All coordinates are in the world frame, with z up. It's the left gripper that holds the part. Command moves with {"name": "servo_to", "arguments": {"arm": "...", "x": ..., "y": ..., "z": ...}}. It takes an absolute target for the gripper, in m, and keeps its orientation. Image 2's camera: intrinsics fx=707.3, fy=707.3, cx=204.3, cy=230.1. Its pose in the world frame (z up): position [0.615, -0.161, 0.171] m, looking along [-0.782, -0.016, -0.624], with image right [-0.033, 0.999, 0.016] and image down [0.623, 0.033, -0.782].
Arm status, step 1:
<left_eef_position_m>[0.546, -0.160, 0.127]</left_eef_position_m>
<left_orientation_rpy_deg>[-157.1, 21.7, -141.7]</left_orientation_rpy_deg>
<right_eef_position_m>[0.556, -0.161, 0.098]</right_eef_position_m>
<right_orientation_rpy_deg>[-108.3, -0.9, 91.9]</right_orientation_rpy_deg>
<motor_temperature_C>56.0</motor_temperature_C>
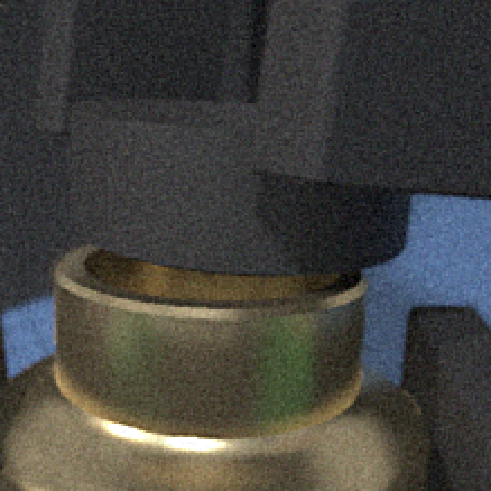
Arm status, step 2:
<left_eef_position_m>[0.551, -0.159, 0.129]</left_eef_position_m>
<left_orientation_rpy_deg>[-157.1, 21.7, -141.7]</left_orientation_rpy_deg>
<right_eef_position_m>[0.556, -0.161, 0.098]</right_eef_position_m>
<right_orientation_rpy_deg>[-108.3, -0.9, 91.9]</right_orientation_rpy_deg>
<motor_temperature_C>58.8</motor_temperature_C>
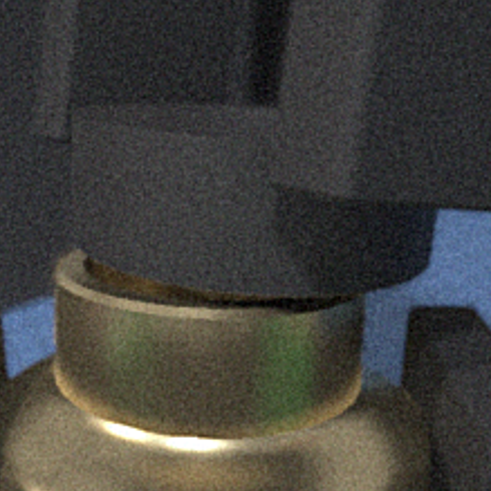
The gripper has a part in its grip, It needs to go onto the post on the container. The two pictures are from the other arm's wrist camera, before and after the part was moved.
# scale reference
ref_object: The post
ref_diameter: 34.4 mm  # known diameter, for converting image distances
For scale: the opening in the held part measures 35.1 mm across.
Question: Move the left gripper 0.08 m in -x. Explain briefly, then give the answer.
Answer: Now at [0.551, -0.159, 0.129]
Move by [-0.080, 0.000, 0.000]
x: 0.551 - 0.080 = 0.471
y: -0.159 + 0.000 = -0.159
z: 0.129 + 0.000 = 0.129
=> {"name": "servo_to", "arguments": {"arm": "left", "x": 0.471, "y": -0.159, "z": 0.129}}
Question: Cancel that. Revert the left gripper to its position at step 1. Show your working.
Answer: Now at [0.551, -0.159, 0.129]
Move by [-0.005, -0.001, -0.002]
x: 0.551 - 0.005 = 0.546
y: -0.159 - 0.001 = -0.160
z: 0.129 - 0.002 = 0.127
=> {"name": "servo_to", "arguments": {"arm": "left", "x": 0.546, "y": -0.160, "z": 0.127}}
